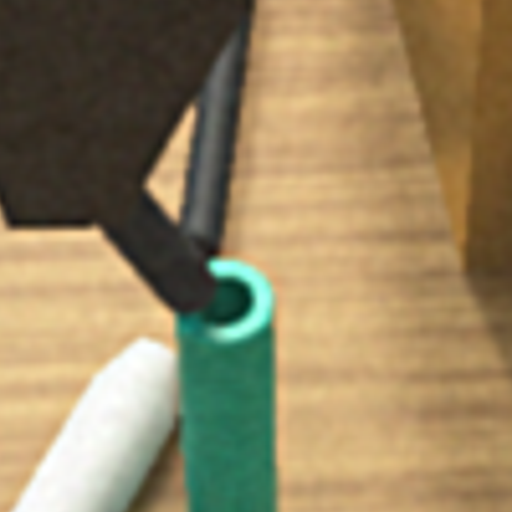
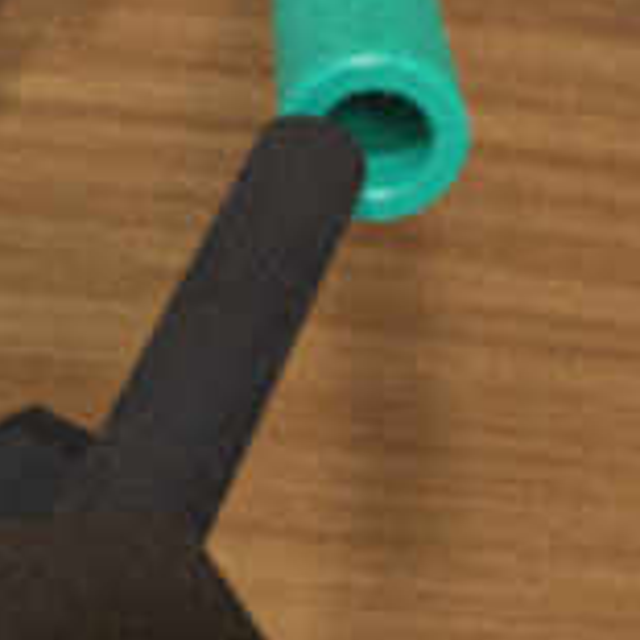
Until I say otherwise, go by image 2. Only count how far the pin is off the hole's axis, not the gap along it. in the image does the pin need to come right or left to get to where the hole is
right

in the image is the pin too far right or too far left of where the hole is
too far left

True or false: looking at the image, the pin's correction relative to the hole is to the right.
True

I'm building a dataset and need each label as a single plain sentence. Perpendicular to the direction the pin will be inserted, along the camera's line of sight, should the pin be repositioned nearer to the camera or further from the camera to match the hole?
It should be repositioned further from the camera.

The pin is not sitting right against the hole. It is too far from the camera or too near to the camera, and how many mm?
Too near to the camera, by 0.8 mm.

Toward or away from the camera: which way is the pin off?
Toward the camera

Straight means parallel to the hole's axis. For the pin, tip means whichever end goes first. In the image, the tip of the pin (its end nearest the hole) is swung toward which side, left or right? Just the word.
right

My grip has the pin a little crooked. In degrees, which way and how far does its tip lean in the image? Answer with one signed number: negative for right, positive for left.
-19°

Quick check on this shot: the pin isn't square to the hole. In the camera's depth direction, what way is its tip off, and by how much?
Toward the camera, 6°

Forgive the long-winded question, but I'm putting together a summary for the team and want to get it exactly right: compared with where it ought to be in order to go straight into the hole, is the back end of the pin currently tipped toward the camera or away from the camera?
Away
